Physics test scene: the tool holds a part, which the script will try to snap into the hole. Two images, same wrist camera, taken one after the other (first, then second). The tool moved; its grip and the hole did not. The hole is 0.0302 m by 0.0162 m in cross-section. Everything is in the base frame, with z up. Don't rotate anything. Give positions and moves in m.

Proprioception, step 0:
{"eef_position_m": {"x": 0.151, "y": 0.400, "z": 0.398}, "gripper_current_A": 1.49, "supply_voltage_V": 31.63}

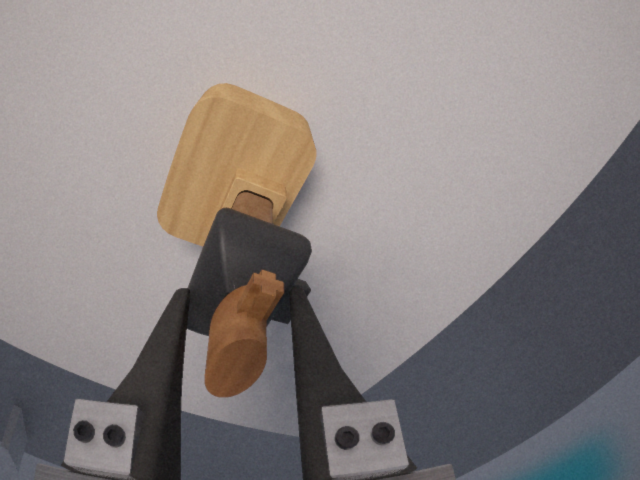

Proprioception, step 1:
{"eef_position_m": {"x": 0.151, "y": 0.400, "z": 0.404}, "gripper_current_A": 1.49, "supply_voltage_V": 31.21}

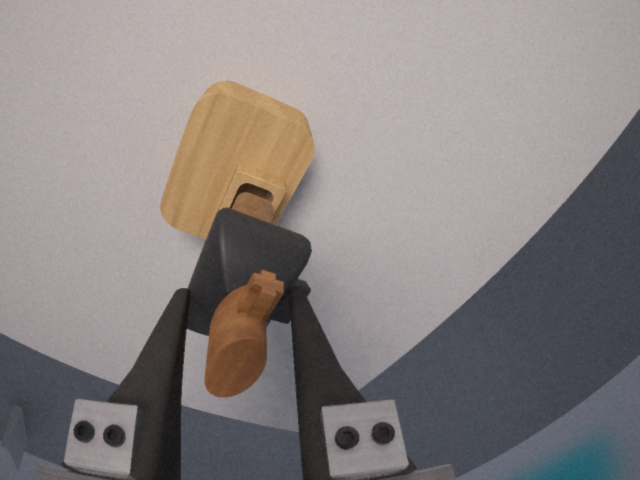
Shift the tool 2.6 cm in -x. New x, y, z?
{"x": 0.125, "y": 0.400, "z": 0.404}

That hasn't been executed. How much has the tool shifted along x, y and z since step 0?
{"x": 0.000, "y": 0.000, "z": 0.006}
